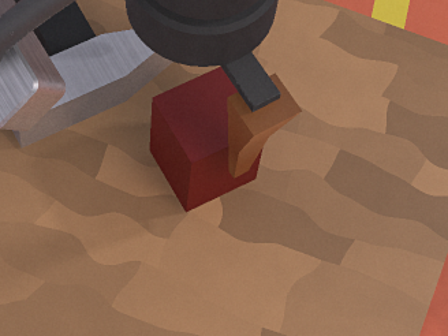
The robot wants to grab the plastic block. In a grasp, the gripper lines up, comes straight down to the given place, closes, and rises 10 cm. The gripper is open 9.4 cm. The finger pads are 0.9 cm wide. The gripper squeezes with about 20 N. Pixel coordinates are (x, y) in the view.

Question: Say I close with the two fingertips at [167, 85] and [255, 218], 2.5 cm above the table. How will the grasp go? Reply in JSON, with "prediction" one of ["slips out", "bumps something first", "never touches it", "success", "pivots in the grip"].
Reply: {"prediction": "success"}
